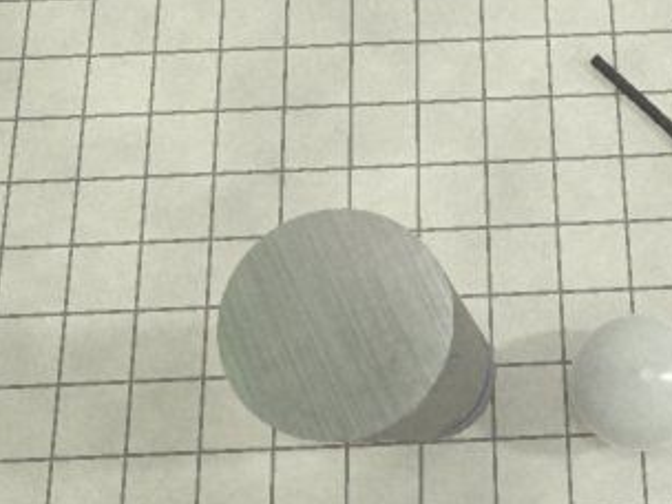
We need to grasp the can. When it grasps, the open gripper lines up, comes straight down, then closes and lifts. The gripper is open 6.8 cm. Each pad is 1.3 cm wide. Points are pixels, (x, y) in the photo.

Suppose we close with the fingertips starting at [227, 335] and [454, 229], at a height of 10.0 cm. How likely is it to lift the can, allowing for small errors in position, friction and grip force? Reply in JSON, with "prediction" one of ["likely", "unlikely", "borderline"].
{"prediction": "borderline"}
